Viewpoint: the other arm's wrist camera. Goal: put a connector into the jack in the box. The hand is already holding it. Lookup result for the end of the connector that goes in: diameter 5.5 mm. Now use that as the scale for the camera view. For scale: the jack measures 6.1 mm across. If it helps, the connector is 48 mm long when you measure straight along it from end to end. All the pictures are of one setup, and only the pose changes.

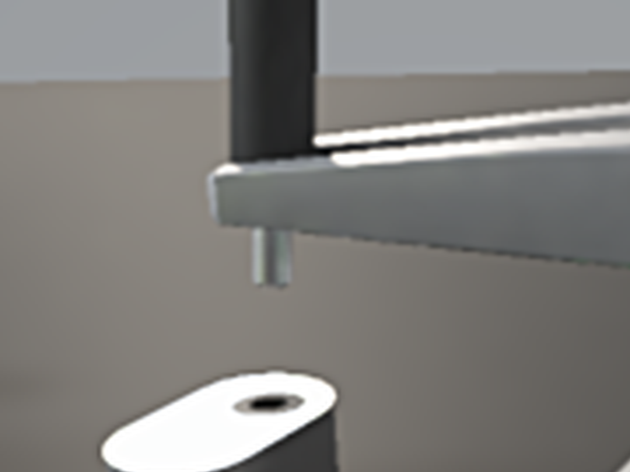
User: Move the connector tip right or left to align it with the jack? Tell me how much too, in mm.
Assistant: left, 2.1 mm

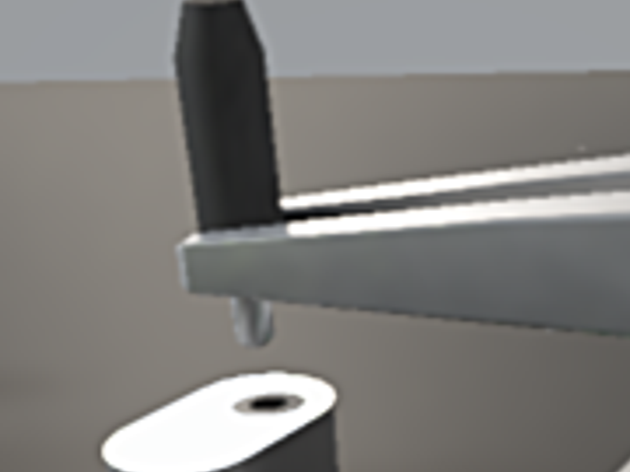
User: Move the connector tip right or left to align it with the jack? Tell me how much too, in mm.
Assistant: right, 1.0 mm

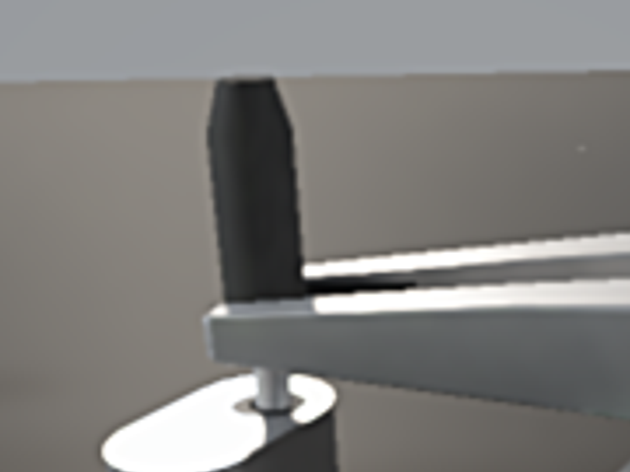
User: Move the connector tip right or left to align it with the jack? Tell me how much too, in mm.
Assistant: left, 0.9 mm

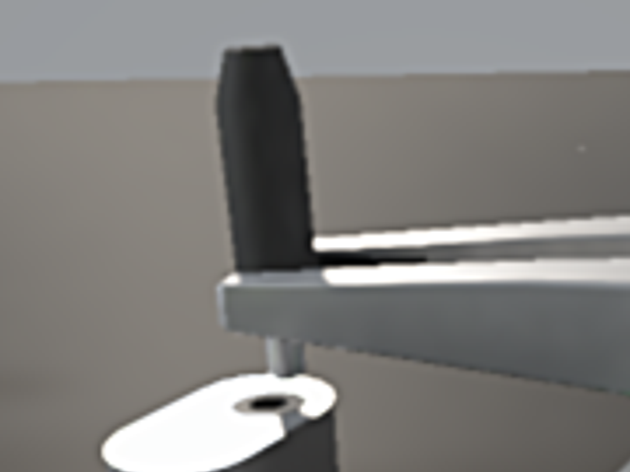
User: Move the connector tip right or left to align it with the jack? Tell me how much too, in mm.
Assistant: left, 3.3 mm

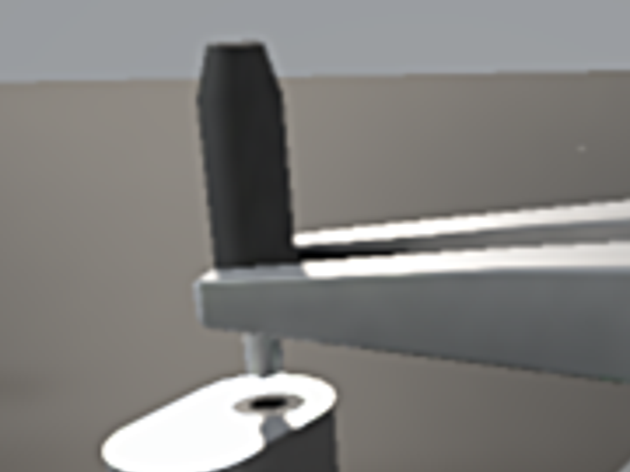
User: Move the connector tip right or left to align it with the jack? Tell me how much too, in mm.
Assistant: 0.0 mm

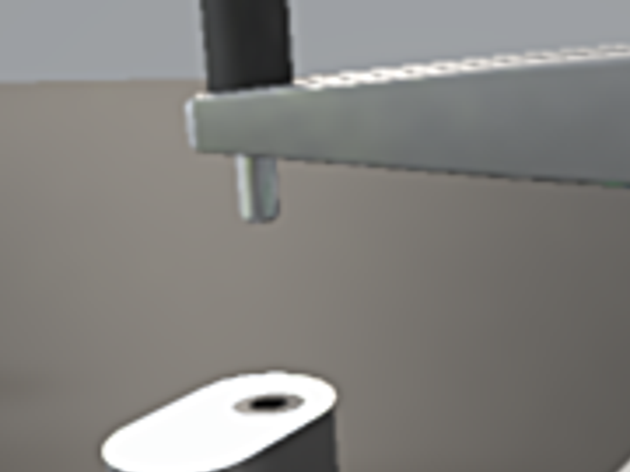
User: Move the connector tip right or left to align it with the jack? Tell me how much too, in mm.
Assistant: left, 1.3 mm

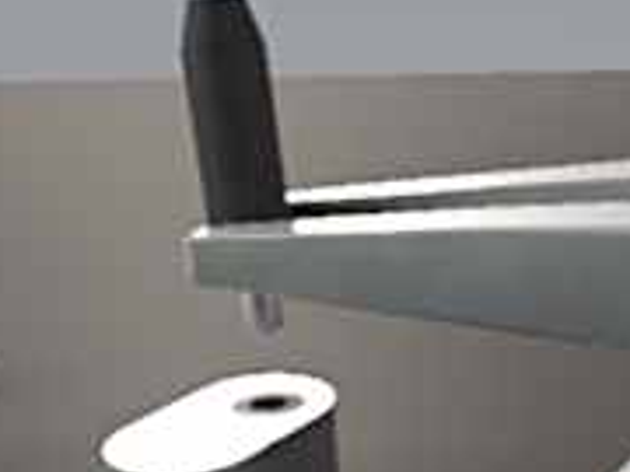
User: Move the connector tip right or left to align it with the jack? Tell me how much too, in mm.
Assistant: left, 0.5 mm

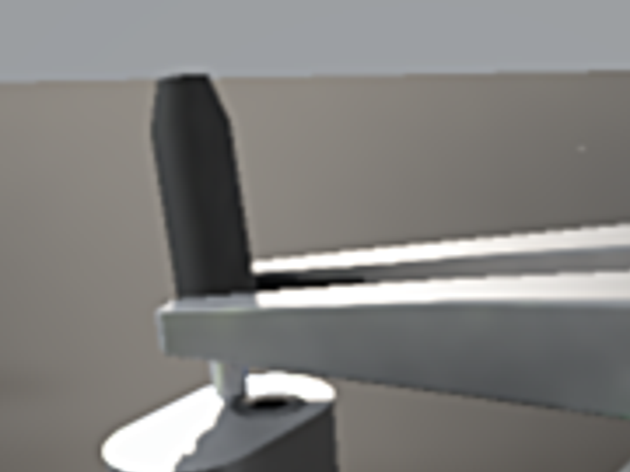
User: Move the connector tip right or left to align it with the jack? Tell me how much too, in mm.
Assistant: right, 5.2 mm
